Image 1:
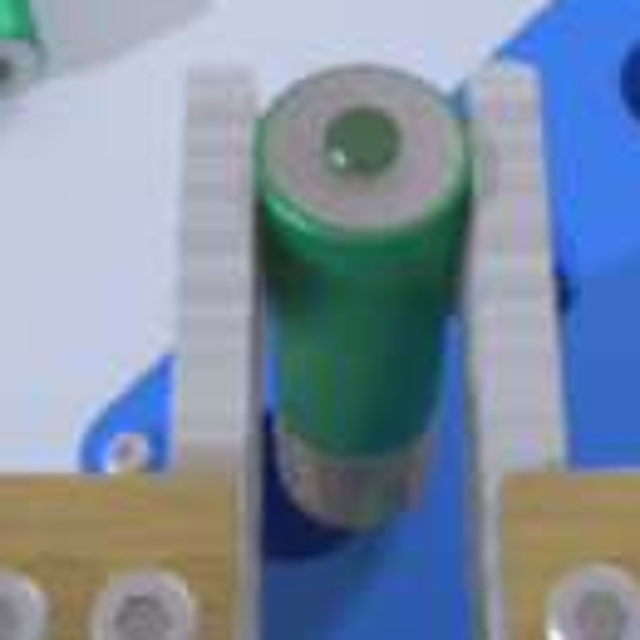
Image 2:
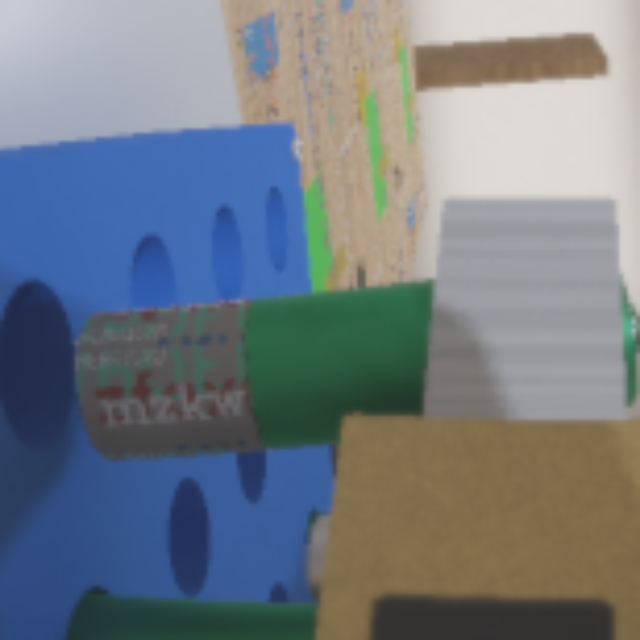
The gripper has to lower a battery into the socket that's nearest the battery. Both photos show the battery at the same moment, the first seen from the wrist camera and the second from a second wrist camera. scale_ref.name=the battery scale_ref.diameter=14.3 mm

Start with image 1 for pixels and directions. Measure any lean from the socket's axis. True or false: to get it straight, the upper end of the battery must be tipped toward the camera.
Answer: True

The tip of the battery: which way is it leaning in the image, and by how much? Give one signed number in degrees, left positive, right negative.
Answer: 2°

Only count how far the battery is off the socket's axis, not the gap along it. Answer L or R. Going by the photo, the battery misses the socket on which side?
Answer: R
